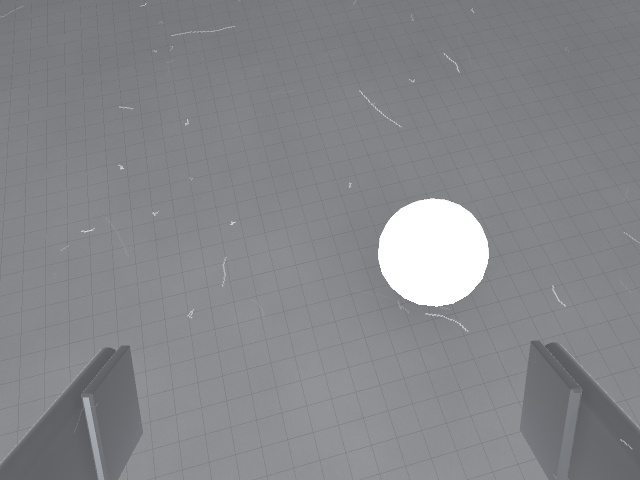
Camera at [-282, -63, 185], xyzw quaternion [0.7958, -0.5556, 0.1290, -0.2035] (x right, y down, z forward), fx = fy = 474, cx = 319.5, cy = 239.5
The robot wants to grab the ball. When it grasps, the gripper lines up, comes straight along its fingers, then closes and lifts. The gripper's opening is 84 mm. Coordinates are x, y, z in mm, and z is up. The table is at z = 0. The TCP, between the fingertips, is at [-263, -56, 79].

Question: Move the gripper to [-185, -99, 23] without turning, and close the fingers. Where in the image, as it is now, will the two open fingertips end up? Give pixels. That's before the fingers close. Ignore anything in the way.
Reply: [397, 257] and [621, 254]

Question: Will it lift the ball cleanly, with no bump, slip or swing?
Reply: No.
